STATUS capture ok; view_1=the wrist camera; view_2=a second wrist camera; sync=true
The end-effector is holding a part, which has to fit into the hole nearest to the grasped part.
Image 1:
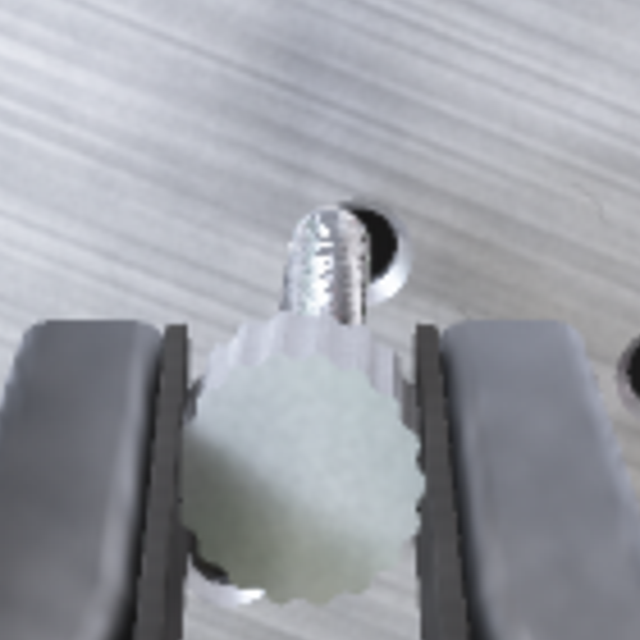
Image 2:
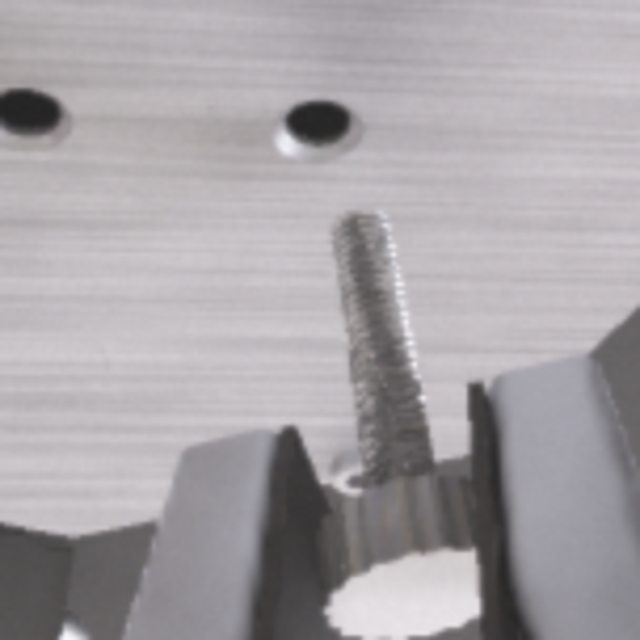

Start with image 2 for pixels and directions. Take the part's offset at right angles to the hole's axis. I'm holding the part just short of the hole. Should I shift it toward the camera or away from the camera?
I should shift it toward the camera.

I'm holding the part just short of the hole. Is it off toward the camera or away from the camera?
It's off away from the camera.

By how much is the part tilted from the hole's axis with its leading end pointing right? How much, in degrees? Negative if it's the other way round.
-6.0

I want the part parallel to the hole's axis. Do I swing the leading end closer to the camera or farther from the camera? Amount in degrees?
farther, 2.1 deg

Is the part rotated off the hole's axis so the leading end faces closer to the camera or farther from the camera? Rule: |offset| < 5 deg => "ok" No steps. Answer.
ok
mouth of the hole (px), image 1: (358, 252)
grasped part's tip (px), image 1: (331, 244)
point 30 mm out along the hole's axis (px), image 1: (382, 482)
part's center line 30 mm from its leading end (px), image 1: (301, 457)
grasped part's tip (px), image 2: (360, 226)
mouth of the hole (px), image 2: (317, 131)
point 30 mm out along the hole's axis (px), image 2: (321, 429)
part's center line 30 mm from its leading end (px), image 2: (415, 564)
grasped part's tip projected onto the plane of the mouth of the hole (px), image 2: (357, 156)
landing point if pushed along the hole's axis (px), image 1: (327, 195)
